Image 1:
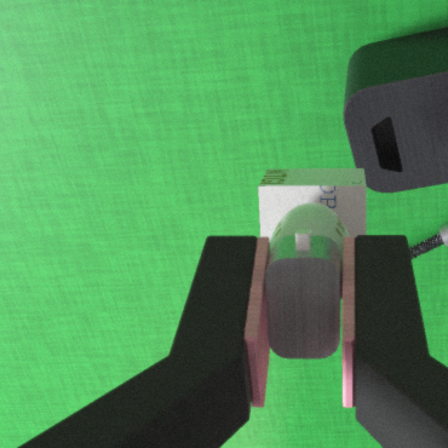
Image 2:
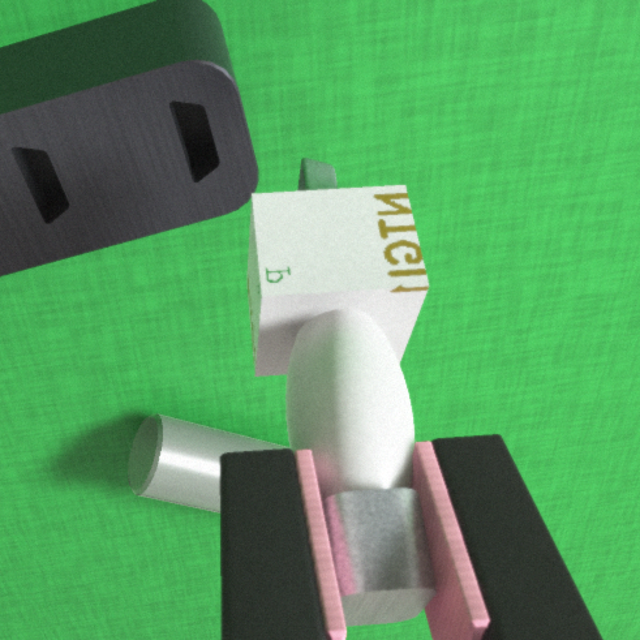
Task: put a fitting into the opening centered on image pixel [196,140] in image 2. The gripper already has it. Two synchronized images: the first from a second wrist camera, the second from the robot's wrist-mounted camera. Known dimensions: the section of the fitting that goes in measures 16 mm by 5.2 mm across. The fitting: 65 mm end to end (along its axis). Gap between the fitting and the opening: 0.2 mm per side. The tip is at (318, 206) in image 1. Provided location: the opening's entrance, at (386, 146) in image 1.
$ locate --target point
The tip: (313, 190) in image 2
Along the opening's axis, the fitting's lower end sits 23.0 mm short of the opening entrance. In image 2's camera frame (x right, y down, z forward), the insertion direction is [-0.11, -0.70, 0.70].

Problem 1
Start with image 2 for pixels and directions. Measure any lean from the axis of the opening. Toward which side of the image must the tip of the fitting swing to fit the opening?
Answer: Left
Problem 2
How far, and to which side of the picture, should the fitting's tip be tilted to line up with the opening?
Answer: 6° to the left
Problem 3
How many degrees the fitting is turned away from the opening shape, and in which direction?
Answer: 12° clockwise
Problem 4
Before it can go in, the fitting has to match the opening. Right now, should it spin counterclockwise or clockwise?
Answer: counterclockwise
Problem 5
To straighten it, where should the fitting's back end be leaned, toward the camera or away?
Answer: It should be leaned toward the camera.
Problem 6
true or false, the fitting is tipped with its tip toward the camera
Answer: true
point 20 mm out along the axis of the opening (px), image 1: (385, 189)
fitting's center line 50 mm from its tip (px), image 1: (307, 278)
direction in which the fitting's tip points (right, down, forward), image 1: [0.02, -0.36, 0.93]
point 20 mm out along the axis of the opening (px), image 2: (208, 204)
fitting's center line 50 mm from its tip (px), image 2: (360, 495)
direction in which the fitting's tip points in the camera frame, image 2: [-0.07, -0.89, 0.45]
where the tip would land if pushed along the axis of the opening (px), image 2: (288, 116)
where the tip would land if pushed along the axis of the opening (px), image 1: (324, 156)
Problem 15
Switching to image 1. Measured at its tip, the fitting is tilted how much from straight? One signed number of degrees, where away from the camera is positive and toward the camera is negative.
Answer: +18°
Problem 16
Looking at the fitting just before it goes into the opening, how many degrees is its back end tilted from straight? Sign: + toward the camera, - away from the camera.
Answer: +18°
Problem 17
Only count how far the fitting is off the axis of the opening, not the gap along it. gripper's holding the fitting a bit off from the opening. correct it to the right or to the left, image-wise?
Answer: to the right
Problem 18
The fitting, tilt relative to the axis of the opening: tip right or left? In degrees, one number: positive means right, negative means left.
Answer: -1
